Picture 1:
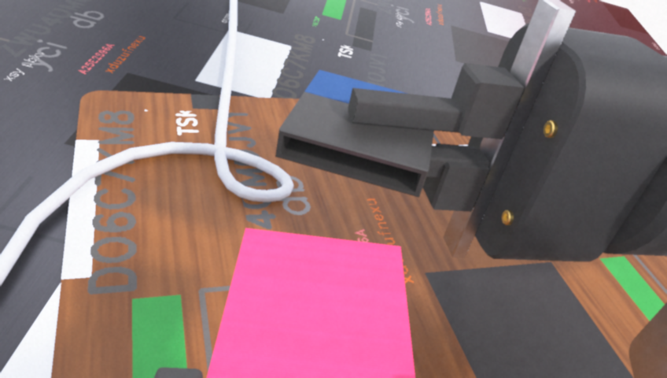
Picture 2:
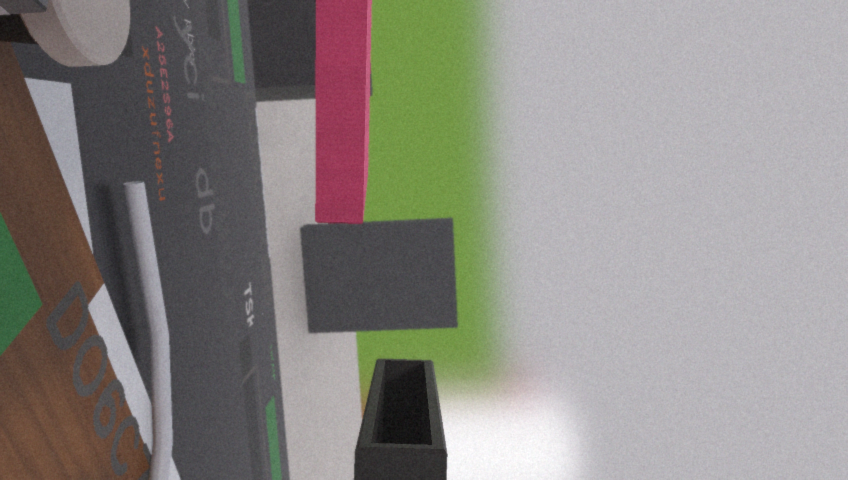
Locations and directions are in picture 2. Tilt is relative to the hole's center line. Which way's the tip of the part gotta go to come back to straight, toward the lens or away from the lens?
Toward
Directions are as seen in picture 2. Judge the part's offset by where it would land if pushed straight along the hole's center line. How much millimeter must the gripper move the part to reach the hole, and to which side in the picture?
9 mm to the right
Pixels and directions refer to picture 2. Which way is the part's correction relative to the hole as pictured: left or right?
Right
